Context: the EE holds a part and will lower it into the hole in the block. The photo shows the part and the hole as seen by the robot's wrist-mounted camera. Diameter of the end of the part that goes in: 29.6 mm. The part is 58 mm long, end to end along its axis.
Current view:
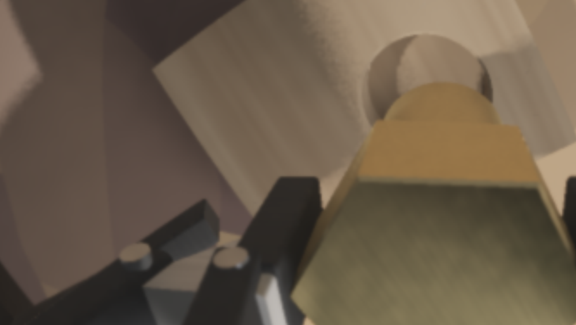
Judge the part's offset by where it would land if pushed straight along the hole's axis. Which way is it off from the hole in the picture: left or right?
Right
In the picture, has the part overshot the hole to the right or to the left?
It has overshot to the right.
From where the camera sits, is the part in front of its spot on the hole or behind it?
behind
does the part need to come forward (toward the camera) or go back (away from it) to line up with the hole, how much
forward, 4.7 mm
